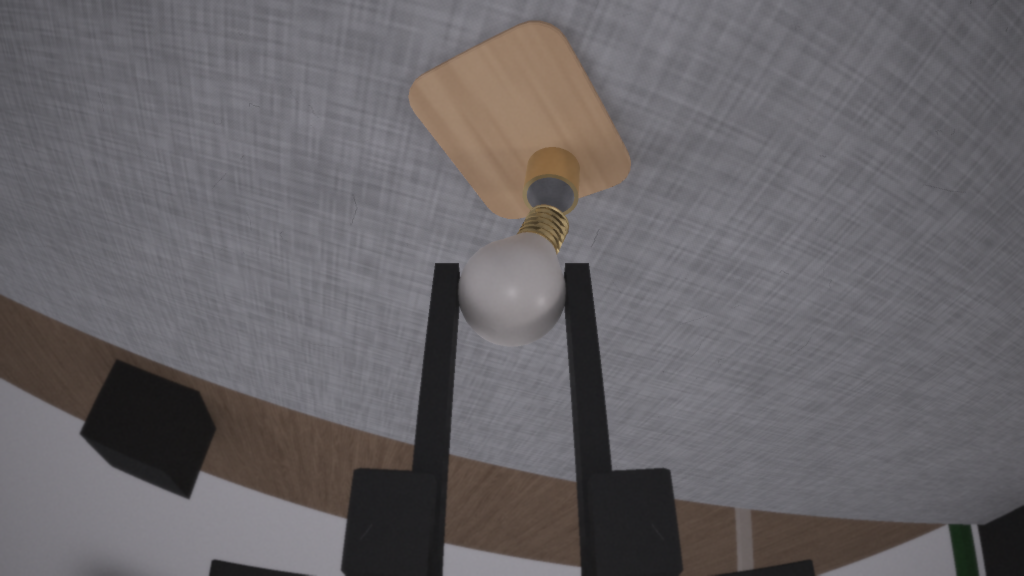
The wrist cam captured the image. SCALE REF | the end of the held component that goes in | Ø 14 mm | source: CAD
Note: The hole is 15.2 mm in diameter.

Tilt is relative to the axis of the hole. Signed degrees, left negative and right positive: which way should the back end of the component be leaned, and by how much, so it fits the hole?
+14.6°
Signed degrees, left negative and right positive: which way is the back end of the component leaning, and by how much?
-14.6°
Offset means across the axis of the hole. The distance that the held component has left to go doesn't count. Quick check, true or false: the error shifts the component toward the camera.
False
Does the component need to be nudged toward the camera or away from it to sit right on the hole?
Toward it
